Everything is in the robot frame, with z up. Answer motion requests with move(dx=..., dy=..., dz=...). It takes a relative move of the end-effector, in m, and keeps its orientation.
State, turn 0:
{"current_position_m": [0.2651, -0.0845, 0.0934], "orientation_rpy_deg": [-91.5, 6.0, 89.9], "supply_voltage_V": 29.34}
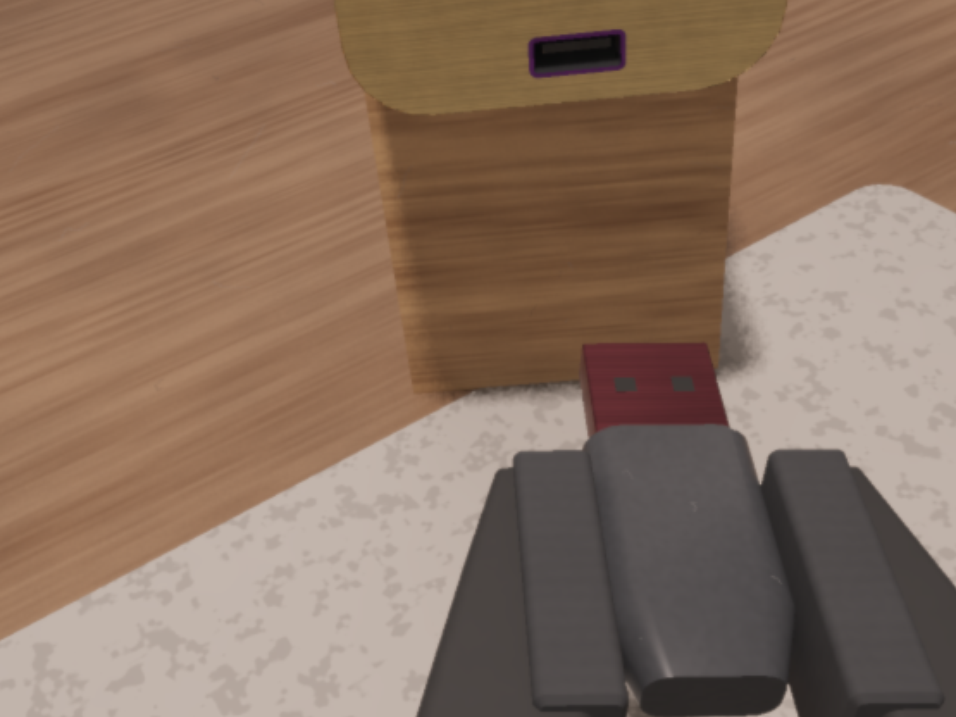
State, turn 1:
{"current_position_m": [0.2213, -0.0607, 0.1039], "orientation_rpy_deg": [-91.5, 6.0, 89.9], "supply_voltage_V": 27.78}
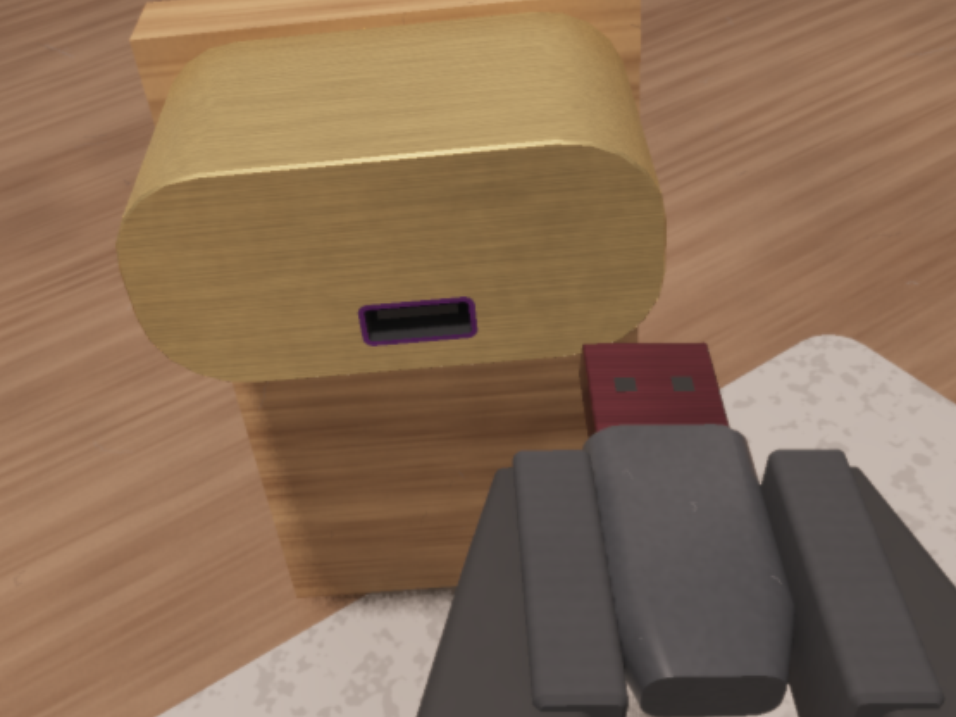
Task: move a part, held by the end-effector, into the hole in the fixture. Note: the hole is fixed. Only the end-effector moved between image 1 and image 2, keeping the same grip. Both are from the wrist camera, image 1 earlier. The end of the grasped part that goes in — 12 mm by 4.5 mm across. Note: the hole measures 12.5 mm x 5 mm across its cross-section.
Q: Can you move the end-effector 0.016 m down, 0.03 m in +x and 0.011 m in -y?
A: move(dx=0.0300, dy=-0.0110, dz=-0.0160)
